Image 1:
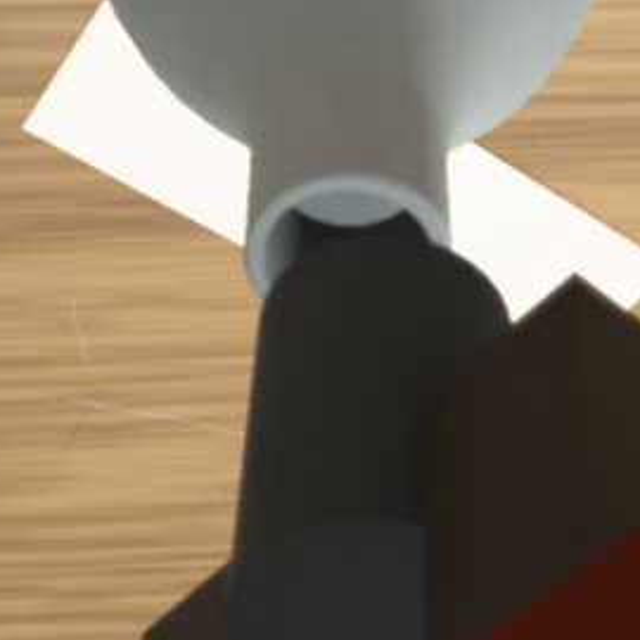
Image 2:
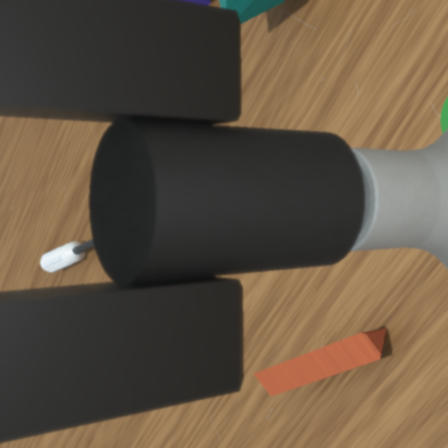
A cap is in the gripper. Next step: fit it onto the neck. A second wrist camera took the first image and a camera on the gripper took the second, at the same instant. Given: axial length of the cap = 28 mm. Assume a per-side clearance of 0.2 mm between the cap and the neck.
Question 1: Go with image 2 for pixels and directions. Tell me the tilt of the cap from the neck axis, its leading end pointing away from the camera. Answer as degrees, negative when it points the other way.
-2

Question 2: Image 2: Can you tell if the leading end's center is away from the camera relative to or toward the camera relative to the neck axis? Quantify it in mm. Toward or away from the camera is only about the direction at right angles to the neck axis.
Toward, 3.6 mm

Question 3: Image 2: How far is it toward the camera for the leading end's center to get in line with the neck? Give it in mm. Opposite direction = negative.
-3.6

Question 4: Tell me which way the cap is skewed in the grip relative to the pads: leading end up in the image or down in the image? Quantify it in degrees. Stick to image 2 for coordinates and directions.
0 deg
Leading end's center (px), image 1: [386, 334]
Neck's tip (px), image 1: [348, 260]
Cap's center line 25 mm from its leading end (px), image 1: [375, 586]
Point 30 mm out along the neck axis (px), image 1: [347, 560]
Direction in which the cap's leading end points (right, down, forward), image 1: [0.00, -0.76, 0.65]
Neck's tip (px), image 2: [342, 199]
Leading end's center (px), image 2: [325, 198]
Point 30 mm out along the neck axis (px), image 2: [143, 200]
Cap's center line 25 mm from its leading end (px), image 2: [147, 201]
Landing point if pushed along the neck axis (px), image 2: [357, 198]
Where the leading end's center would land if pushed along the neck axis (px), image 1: [385, 284]
